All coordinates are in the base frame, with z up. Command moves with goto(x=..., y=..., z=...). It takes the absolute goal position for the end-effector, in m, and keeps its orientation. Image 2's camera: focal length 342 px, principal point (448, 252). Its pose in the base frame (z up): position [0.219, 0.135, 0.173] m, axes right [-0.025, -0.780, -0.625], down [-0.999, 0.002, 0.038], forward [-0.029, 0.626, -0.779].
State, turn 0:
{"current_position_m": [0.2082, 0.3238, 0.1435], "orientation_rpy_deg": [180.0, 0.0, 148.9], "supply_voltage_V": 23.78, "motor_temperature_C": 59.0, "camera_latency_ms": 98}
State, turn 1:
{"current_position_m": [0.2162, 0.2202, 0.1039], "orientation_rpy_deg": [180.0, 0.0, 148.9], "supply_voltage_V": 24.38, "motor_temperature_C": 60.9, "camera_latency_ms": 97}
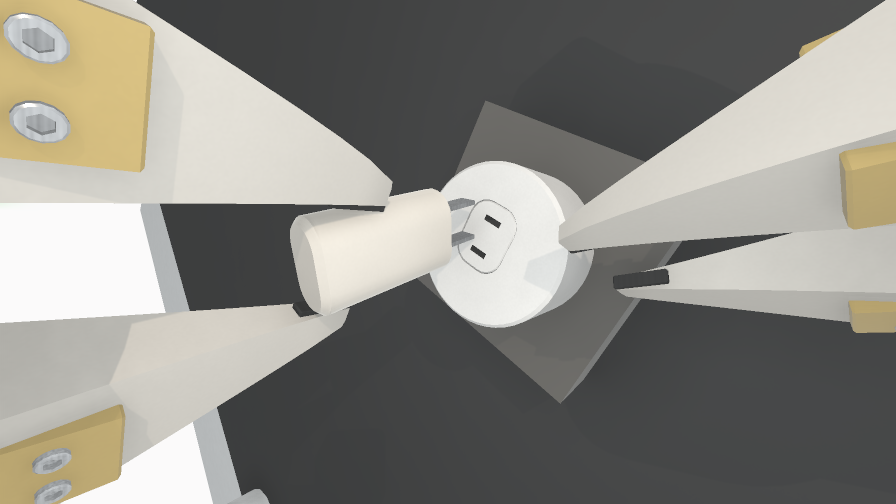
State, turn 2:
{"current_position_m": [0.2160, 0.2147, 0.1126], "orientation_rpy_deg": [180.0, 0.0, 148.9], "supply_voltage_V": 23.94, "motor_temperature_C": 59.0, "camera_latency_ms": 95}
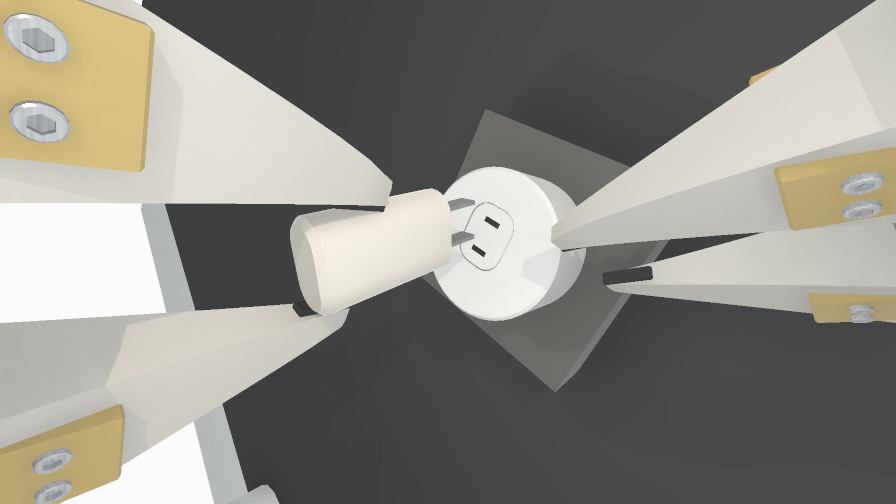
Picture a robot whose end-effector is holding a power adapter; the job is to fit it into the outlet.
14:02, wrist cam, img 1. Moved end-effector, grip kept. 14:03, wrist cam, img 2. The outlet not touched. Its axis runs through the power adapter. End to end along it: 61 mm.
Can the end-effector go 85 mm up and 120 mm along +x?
goto(x=0.3360, y=0.2147, z=0.1976)
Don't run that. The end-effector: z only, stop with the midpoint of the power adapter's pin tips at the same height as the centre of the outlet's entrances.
goto(x=0.2160, y=0.2147, z=0.1014)
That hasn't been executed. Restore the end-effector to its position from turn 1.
goto(x=0.2162, y=0.2202, z=0.1039)
